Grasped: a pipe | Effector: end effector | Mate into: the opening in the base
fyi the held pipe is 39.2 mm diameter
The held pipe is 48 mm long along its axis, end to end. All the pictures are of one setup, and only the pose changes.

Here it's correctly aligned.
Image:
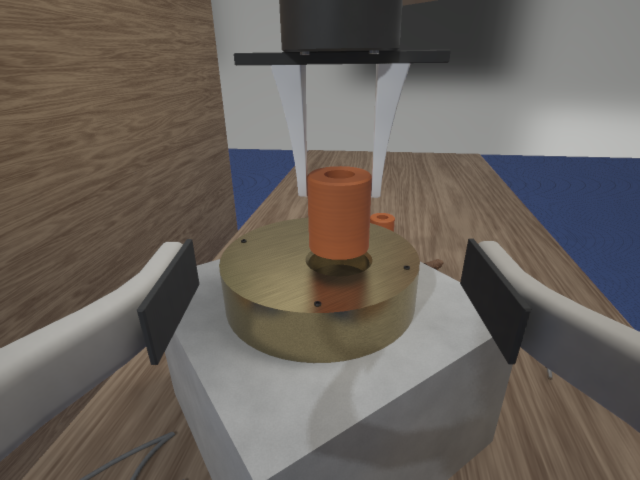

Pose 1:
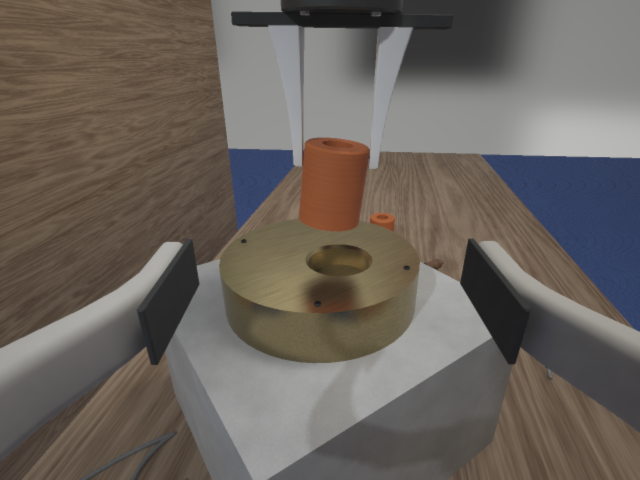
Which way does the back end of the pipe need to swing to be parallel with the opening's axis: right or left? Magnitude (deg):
left, 6 degrees
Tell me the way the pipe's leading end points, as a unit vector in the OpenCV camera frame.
[-0.10, 0.90, 0.43]

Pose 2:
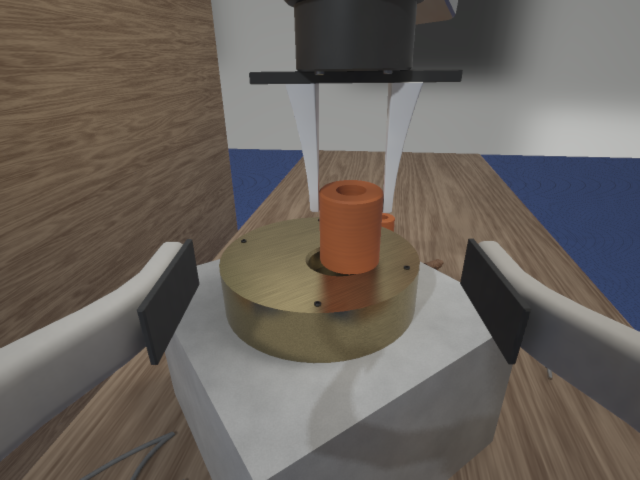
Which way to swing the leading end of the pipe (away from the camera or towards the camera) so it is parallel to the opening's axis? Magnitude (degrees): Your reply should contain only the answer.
towards, 3 degrees
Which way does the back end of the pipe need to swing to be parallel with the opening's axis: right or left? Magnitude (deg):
0 degrees
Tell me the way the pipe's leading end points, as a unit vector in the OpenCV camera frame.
[0.02, 0.88, 0.47]

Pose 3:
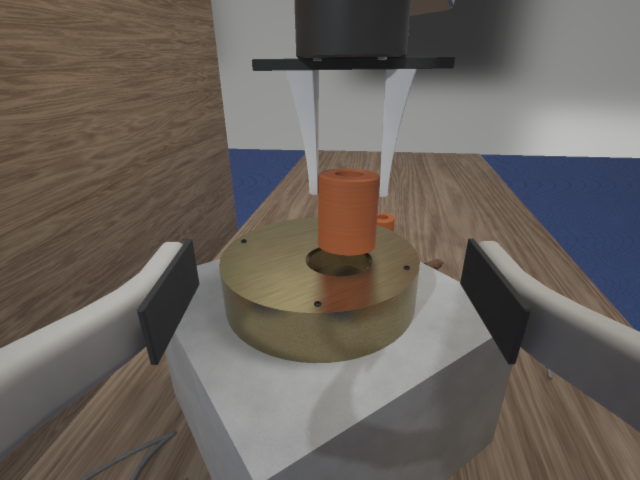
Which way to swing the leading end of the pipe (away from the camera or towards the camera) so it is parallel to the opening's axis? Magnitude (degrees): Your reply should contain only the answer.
away, 5 degrees
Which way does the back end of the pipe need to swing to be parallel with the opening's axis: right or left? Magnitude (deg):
left, 1 degree
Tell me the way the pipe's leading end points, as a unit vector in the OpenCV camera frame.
[-0.01, 0.94, 0.35]

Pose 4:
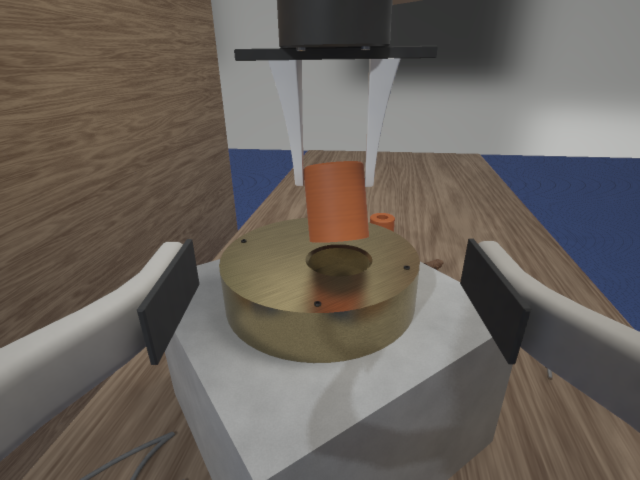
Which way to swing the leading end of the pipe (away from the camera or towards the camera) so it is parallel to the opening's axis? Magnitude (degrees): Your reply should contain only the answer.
away, 20 degrees
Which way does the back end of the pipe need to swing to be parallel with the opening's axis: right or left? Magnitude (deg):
right, 5 degrees
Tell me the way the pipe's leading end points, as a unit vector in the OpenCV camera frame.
[0.09, 0.99, 0.09]

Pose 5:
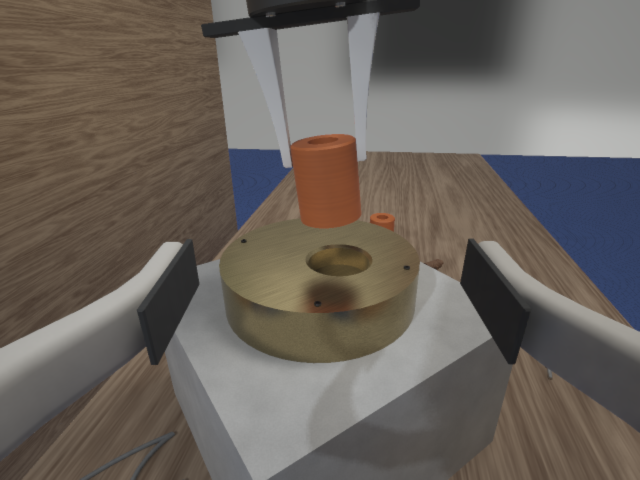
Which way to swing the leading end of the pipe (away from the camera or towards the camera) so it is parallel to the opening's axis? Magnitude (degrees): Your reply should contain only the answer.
0 degrees
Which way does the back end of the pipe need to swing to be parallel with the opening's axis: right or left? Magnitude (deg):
right, 6 degrees
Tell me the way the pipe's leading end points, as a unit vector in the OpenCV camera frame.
[0.11, 0.90, 0.42]

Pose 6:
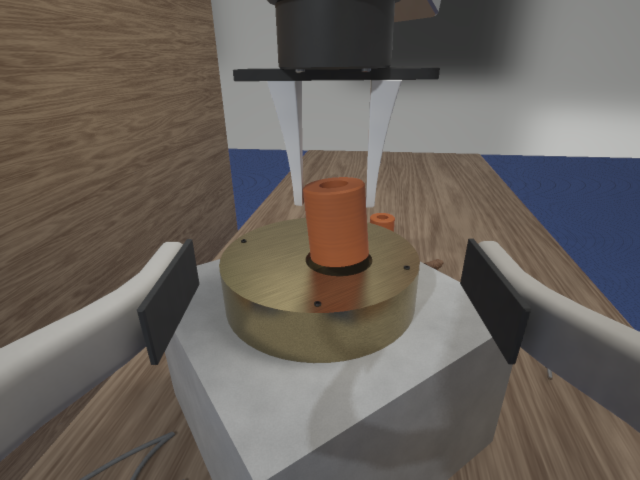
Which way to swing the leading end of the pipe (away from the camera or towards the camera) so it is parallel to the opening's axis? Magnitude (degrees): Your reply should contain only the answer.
away, 3 degrees
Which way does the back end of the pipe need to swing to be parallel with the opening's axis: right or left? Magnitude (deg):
right, 5 degrees
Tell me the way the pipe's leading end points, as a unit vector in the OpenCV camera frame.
[0.10, 0.92, 0.37]

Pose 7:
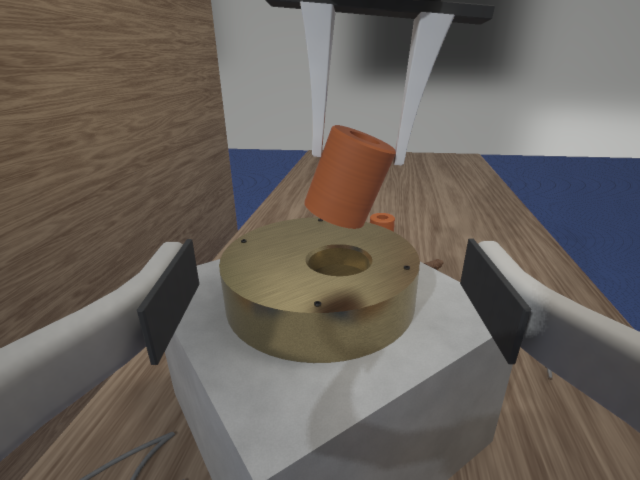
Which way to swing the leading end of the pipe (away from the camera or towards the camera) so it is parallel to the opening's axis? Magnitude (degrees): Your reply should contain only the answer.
away, 1 degree
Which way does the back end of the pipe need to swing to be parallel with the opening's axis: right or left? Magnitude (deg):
left, 21 degrees
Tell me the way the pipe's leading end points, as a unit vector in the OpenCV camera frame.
[-0.34, 0.85, 0.41]
